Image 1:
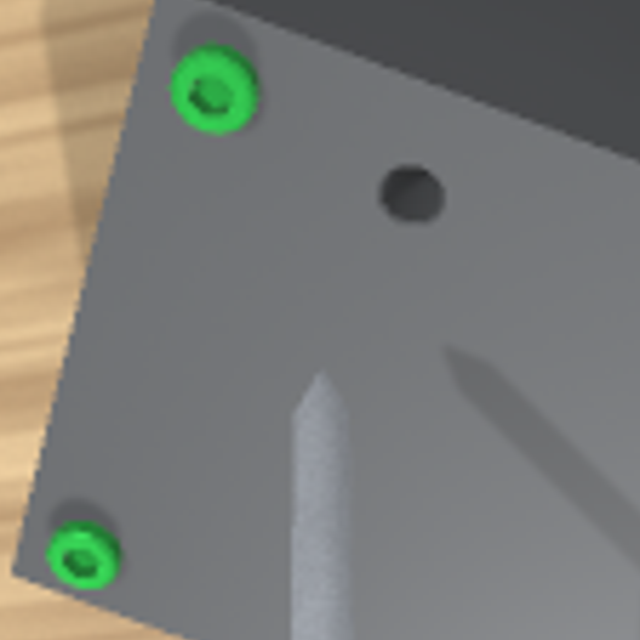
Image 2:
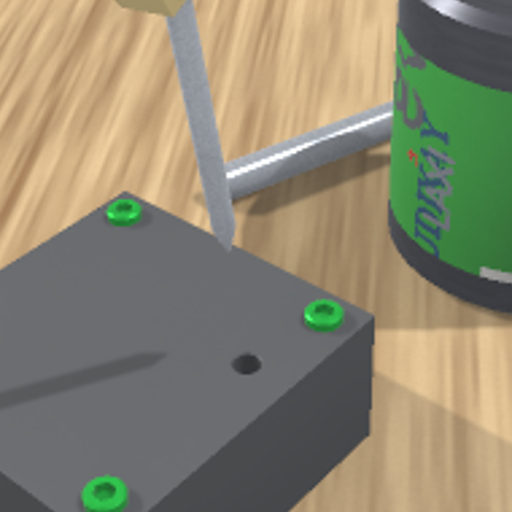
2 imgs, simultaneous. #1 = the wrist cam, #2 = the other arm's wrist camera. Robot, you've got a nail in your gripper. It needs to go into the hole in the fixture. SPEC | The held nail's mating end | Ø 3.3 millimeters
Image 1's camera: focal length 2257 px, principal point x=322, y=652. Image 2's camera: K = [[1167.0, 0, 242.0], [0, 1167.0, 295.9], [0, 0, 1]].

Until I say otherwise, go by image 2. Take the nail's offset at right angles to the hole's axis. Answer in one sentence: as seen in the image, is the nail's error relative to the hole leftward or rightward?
Its error is leftward.
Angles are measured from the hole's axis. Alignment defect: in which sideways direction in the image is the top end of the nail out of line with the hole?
Left
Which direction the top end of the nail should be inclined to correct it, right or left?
It should be inclined to the right.
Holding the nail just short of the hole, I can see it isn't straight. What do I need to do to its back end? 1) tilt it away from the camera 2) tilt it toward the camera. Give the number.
1
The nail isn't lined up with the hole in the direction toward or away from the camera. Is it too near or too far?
Too far
